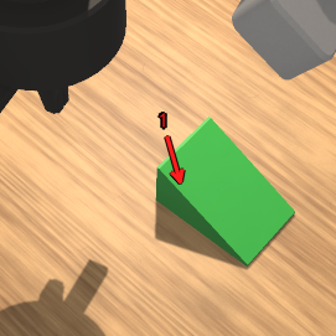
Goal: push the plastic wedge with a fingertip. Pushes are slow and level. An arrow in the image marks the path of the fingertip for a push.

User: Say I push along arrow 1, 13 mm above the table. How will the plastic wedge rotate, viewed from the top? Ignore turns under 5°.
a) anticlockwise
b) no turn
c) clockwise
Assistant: a

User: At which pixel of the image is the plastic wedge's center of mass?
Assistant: (213, 186)

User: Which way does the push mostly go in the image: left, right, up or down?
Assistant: down

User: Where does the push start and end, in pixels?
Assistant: From (167, 137) to (180, 181)
